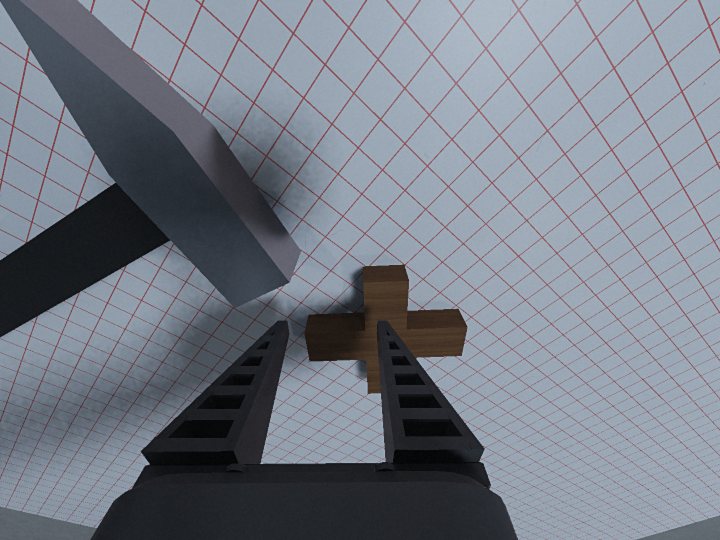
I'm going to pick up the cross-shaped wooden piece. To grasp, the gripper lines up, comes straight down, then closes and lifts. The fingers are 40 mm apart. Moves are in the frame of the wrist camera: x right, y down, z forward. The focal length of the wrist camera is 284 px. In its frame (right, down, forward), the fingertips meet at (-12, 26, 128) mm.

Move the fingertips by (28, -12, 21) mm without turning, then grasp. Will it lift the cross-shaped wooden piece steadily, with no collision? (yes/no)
yes

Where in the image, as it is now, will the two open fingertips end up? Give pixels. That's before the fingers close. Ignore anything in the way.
(351, 296) and (427, 296)

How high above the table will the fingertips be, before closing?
10 mm
